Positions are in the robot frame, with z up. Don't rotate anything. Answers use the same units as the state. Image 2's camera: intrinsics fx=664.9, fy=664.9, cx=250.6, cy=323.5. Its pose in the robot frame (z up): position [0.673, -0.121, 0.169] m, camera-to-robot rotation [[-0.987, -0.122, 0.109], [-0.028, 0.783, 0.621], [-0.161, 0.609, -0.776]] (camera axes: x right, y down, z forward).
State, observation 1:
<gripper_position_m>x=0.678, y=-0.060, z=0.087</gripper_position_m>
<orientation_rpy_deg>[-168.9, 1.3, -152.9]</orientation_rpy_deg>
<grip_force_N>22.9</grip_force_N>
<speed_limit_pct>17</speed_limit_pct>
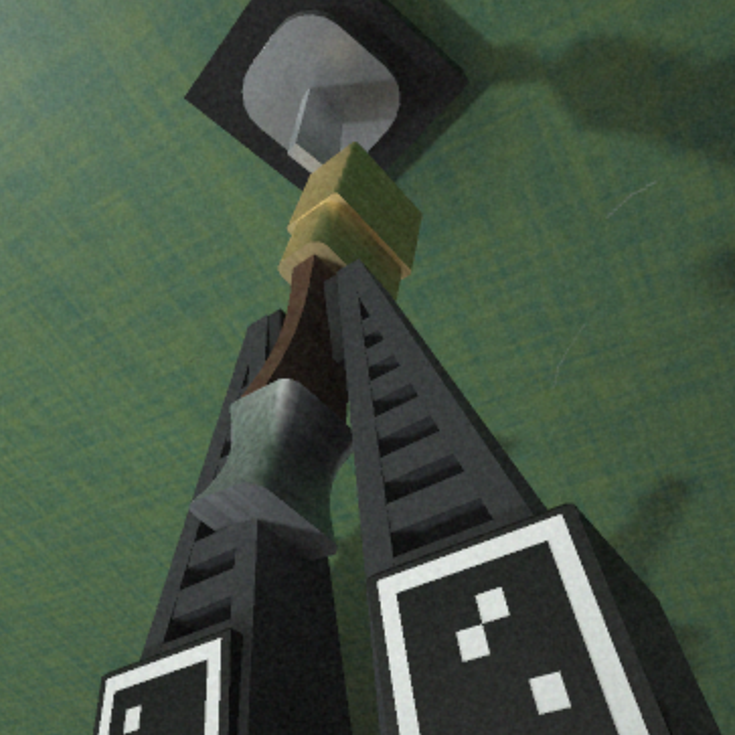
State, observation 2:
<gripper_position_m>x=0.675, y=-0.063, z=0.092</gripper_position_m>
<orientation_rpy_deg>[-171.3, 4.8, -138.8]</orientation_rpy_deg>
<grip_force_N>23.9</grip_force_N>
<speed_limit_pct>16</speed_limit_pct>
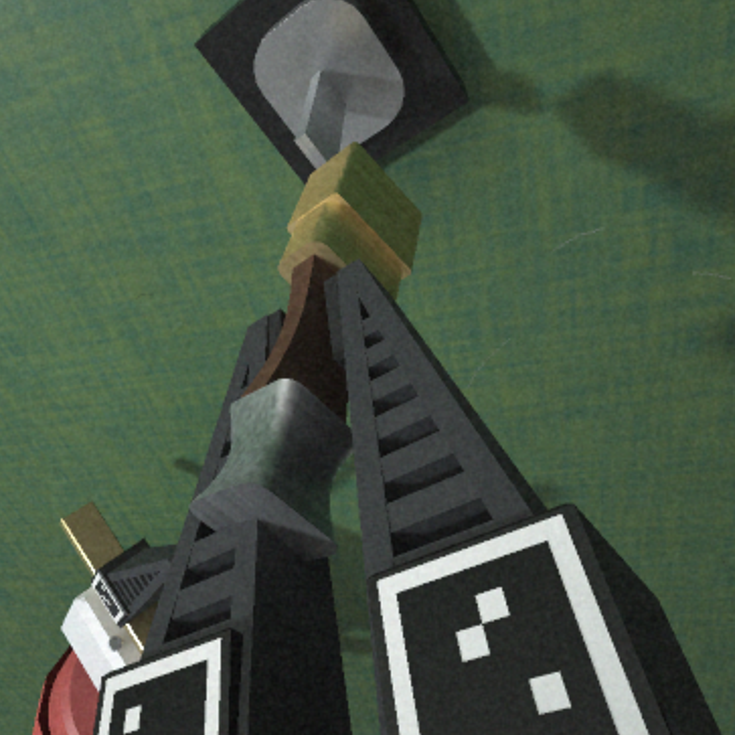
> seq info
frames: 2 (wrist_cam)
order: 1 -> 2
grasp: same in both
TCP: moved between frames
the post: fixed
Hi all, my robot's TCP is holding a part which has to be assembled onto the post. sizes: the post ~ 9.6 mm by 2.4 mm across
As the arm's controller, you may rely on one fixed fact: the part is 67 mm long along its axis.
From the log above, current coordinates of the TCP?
x=0.675, y=-0.063, z=0.092

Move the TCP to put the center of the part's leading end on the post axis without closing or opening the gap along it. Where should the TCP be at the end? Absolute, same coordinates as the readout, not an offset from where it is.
x=0.685, y=-0.066, z=0.092

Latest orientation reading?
[-171.3, 4.8, -138.8]

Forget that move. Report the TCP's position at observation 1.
x=0.678, y=-0.060, z=0.087
